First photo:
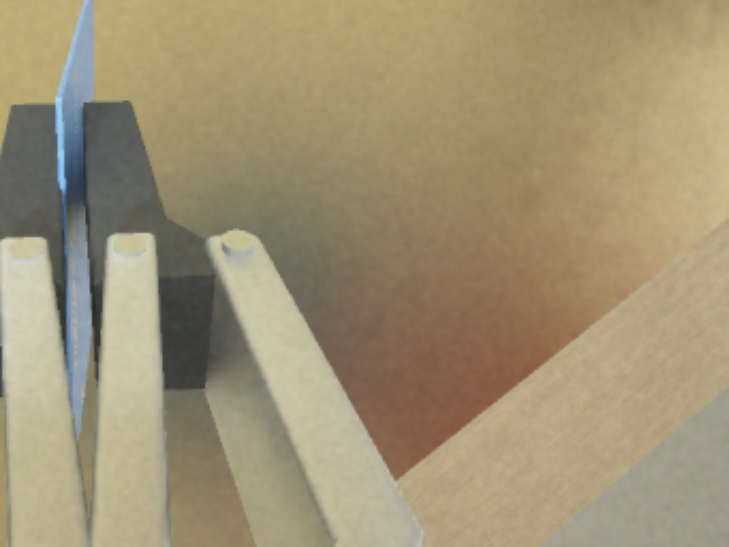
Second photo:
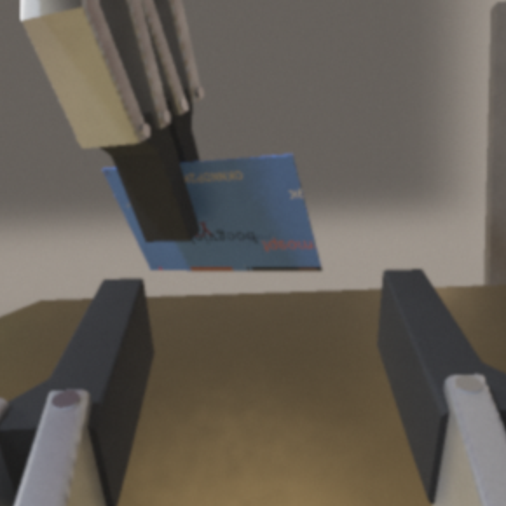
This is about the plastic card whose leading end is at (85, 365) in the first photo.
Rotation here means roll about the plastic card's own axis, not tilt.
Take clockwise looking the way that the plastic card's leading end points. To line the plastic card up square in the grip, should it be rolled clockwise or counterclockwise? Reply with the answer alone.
Counterclockwise

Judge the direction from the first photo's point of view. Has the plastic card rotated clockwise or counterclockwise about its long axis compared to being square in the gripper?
Clockwise

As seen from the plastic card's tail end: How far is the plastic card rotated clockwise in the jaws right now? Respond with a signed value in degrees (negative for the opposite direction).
8

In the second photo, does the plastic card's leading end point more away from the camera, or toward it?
Toward
